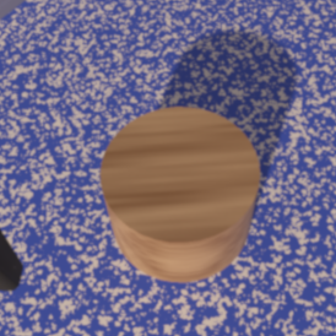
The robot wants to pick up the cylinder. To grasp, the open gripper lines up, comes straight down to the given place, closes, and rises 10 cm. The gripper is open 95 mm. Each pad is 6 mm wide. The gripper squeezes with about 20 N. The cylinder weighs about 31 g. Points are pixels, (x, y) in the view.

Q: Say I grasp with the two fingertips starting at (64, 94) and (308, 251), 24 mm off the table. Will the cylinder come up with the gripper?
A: Yes
